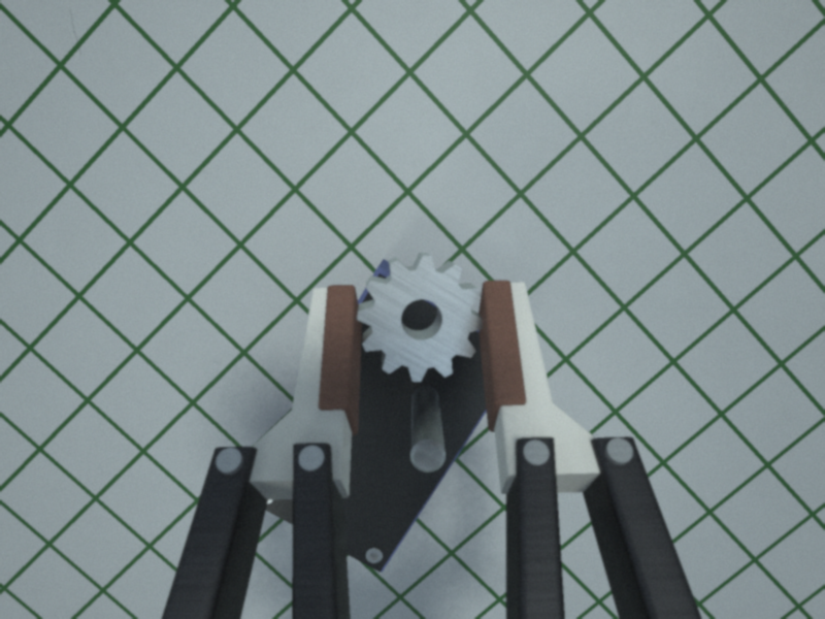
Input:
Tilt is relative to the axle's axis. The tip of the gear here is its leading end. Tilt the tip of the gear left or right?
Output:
Right
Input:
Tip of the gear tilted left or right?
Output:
Left
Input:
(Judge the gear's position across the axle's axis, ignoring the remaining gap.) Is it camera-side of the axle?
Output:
Yes.
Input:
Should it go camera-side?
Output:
No.
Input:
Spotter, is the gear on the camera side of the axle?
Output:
Yes
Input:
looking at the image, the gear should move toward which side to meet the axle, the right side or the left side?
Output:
the right side
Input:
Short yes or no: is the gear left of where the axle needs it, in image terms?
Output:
Yes
